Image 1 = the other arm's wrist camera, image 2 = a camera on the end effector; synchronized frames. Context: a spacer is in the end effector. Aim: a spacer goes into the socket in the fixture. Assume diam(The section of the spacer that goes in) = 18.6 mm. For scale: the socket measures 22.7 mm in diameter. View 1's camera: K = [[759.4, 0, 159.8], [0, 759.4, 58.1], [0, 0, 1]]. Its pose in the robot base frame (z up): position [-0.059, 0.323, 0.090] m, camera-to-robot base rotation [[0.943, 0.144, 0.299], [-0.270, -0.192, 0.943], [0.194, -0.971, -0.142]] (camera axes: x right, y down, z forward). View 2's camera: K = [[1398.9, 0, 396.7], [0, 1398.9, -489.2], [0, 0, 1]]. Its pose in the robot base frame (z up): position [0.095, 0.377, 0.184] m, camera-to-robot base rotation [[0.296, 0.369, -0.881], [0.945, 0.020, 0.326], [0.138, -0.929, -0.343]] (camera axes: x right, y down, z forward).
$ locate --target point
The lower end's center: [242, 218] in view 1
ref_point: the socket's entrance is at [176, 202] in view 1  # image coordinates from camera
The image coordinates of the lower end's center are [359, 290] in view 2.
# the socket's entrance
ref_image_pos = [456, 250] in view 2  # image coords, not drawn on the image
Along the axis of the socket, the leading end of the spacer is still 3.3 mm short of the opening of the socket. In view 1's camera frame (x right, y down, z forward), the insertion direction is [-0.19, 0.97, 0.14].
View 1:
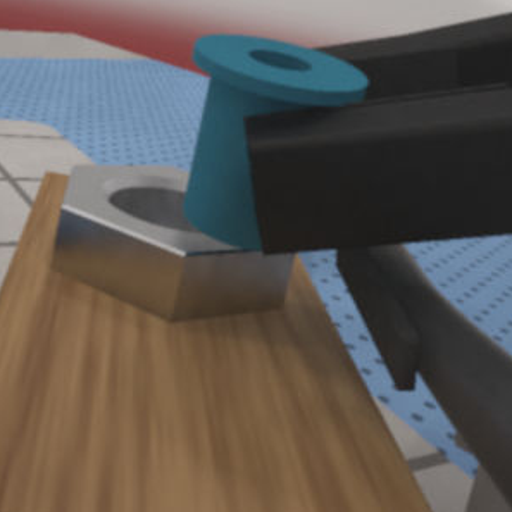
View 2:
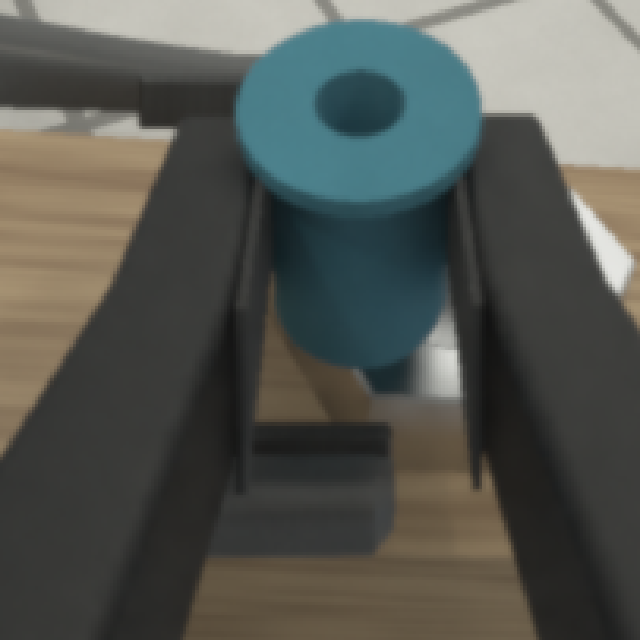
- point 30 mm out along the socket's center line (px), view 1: [213, 28]
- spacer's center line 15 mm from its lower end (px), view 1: [263, 128]
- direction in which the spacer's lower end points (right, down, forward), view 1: [-0.18, 0.95, 0.27]
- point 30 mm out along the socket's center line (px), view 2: [498, 43]
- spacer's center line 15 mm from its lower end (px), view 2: [359, 183]
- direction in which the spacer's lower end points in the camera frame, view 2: [-0.01, 0.94, 0.34]
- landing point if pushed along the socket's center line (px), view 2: [355, 312]
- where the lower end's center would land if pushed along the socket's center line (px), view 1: [237, 238]
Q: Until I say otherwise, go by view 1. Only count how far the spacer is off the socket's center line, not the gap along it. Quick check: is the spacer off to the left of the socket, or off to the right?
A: It's off to the right.
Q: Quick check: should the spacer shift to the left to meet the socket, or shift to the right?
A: It should shift to the left.
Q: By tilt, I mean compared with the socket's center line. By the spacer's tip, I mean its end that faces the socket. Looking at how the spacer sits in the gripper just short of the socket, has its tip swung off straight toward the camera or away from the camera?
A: Its tip has swung 7° away from the camera.
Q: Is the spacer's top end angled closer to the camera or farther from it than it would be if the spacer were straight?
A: It's angled closer to the camera.
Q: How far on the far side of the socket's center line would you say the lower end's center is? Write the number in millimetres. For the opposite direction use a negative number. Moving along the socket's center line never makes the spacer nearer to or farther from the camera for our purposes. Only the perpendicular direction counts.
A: -10
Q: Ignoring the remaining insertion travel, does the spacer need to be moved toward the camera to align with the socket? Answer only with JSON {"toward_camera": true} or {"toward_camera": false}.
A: {"toward_camera": false}
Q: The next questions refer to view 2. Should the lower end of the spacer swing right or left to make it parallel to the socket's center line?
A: left
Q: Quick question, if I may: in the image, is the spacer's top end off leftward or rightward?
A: It is off 7° leftward.
